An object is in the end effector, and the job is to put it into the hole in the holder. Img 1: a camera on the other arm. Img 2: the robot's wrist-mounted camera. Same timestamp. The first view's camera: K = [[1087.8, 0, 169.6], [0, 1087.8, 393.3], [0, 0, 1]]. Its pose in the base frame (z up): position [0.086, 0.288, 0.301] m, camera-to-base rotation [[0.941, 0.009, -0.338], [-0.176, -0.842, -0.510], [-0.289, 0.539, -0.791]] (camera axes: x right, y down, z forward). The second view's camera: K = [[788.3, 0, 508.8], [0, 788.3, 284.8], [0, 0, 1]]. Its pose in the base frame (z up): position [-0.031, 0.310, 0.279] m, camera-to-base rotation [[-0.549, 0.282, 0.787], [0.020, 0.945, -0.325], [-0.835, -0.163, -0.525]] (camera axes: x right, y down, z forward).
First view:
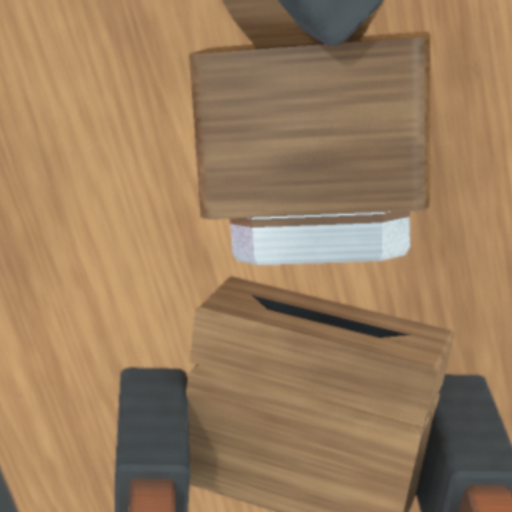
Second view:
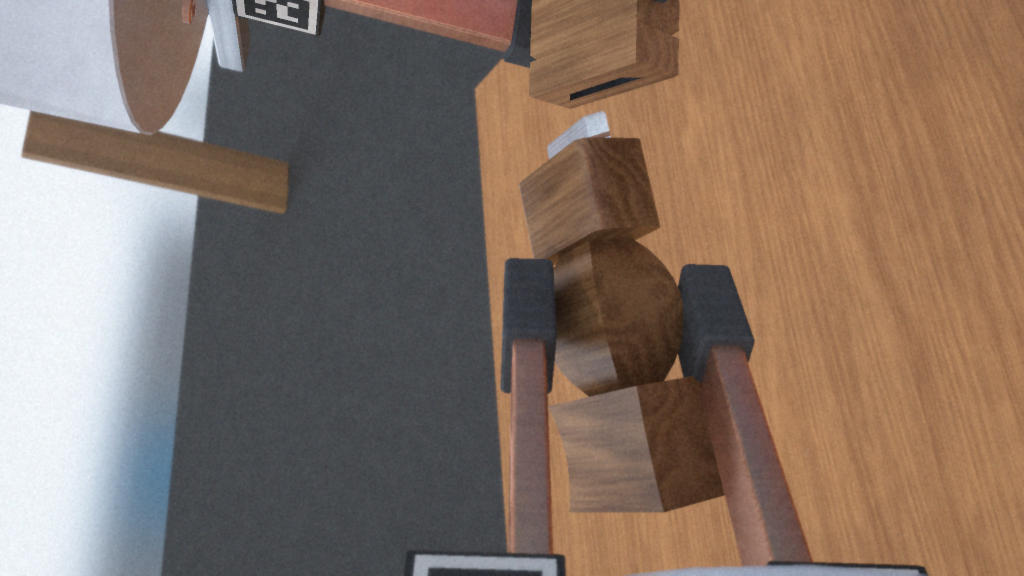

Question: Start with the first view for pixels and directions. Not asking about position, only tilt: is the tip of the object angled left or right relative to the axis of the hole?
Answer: right
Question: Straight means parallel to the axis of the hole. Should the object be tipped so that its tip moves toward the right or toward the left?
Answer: Its tip should move toward the left.
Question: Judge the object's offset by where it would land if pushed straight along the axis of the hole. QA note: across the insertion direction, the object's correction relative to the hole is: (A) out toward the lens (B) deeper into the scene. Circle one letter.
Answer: B
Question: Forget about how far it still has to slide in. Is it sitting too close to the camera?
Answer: Yes
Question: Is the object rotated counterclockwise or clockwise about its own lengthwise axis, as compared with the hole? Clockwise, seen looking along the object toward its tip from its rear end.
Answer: counterclockwise
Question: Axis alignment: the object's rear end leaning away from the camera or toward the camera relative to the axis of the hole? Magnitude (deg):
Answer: away, 9°
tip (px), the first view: (318, 260)
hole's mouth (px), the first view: (325, 318)
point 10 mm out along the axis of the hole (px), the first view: (340, 233)
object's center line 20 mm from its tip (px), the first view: (311, 51)
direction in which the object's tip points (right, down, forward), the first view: [0.08, 0.94, 0.33]
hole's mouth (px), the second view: (599, 87)
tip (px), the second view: (570, 131)
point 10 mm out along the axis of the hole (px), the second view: (598, 142)
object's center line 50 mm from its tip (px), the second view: (632, 420)
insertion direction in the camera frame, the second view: [0.03, -1.00, 0.07]
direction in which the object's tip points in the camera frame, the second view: [-0.19, -0.97, 0.18]
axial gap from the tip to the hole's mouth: 9.5 mm
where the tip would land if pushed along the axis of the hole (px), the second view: (571, 78)
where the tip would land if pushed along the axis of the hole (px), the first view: (304, 344)
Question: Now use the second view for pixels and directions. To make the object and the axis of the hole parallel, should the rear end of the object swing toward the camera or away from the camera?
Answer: away
